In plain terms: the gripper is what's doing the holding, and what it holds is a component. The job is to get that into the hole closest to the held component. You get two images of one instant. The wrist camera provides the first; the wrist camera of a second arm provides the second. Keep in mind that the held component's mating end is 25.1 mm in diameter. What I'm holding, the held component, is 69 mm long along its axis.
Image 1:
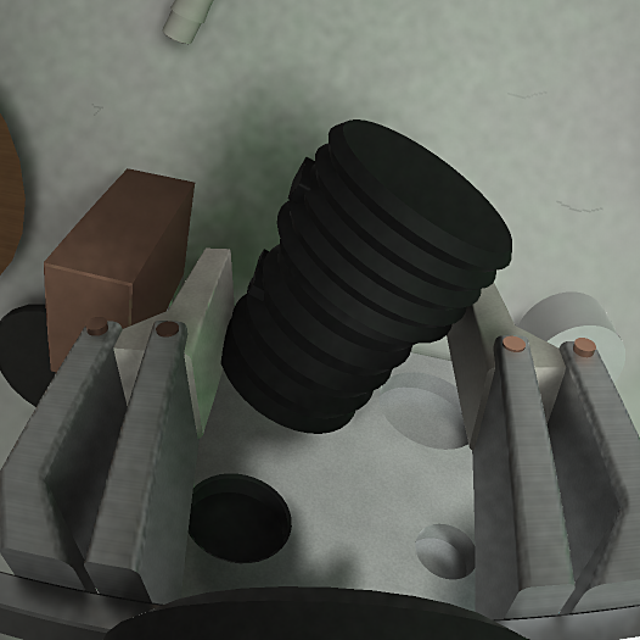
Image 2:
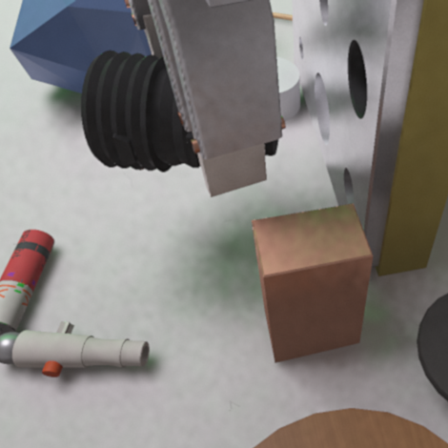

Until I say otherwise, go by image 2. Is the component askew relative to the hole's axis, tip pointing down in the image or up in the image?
down
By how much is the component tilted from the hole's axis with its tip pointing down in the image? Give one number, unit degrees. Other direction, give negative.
11.4
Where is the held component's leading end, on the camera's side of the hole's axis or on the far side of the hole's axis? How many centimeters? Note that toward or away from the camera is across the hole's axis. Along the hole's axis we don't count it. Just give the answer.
1.47 cm to the far side
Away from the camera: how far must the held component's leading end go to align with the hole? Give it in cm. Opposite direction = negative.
-1.47
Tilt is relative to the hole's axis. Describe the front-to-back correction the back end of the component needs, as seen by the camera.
Leaning toward the camera
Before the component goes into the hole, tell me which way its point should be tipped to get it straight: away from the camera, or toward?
Away
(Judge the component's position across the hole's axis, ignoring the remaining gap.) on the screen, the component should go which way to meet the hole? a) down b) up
b
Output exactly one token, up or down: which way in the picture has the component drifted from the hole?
down
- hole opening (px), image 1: [237, 516]
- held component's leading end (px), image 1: [276, 386]
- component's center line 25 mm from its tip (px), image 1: [323, 324]
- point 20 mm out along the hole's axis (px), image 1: [248, 473]
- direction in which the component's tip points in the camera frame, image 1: [-0.51, 0.71, 0.49]
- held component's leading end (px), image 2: [276, 126]
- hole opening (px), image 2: [356, 80]
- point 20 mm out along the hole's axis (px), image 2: [307, 84]
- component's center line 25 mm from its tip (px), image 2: [216, 120]
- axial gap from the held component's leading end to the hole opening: 3.26 cm
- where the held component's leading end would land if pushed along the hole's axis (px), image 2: [352, 118]
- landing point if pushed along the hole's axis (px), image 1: [255, 462]
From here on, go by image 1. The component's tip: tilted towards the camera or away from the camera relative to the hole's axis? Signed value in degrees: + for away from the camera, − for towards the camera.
0.7
